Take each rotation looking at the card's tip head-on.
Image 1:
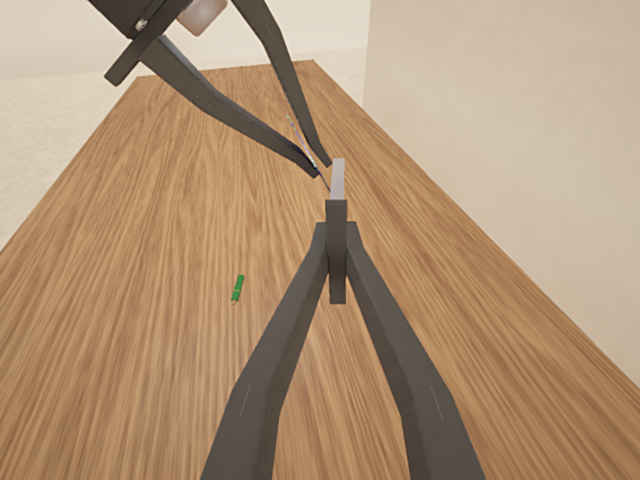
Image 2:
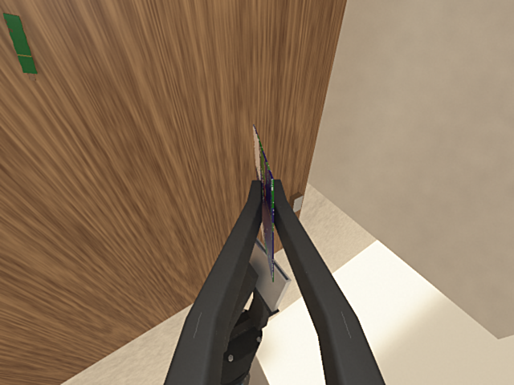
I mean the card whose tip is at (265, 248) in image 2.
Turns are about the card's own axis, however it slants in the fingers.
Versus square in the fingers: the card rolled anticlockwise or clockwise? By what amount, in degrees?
Clockwise, 10°

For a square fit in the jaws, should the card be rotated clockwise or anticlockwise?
Anticlockwise
